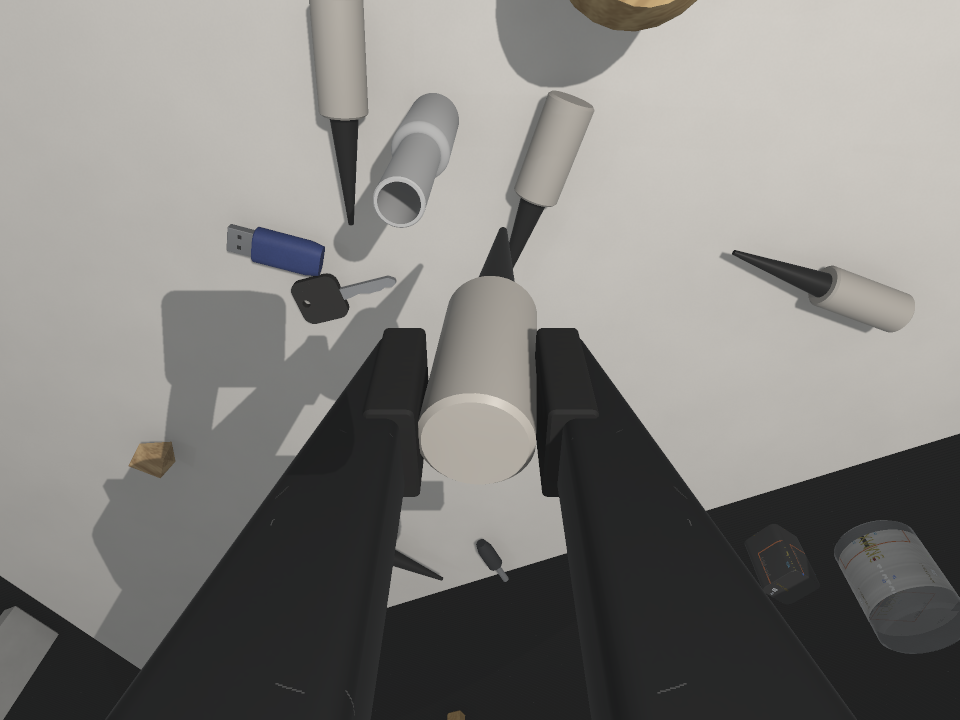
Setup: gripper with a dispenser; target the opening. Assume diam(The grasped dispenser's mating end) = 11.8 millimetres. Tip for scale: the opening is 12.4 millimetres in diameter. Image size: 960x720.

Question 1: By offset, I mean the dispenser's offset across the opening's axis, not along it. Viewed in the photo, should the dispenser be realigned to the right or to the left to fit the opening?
Left
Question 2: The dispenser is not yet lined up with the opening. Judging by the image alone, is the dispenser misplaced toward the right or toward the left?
Toward the right
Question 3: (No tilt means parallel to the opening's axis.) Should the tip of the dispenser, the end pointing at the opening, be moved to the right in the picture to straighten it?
No
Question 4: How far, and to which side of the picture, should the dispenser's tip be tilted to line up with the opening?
3° to the left
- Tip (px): (503, 230)
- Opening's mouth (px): (399, 203)
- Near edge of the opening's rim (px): (402, 182)
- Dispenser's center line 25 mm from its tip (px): (497, 270)
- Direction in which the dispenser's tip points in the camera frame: [0.08, -0.56, 0.83]
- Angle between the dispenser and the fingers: 5°
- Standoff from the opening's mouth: 5.0 mm
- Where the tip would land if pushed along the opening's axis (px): (503, 224)
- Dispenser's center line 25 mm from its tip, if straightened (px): (502, 270)
